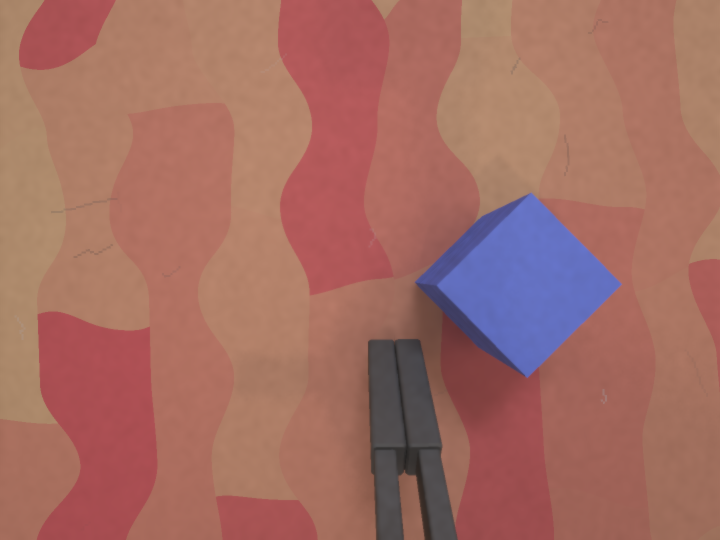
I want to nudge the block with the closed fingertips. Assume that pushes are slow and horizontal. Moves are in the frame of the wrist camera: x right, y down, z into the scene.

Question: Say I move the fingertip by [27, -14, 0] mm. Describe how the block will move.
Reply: It slides, and turns counterclockwise by about 25° (seen from above).

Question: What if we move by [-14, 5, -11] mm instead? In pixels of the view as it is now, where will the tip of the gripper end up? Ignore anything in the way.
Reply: [346, 380]

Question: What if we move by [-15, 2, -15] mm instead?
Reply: [343, 374]
